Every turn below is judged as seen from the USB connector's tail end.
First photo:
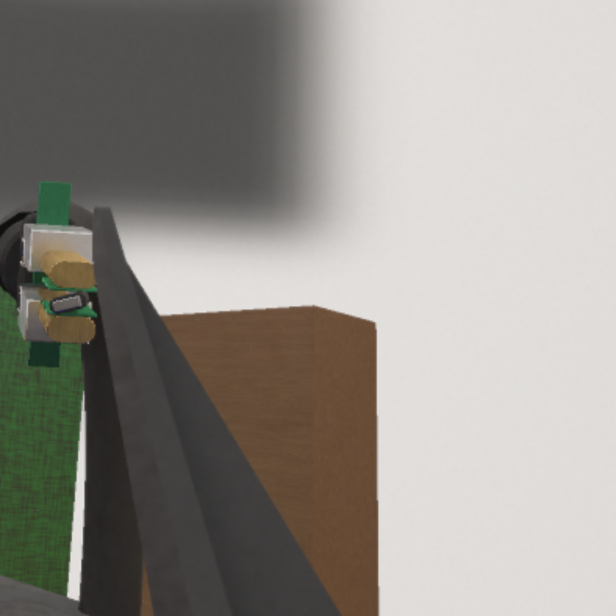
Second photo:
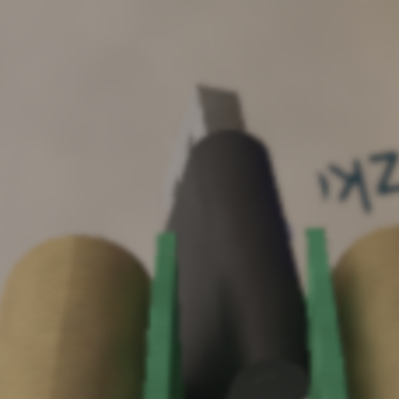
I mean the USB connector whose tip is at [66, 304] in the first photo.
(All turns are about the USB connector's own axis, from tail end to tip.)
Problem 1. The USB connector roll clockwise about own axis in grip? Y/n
yes
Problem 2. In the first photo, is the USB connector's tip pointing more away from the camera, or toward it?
toward
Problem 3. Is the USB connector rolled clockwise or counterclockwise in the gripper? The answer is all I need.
clockwise
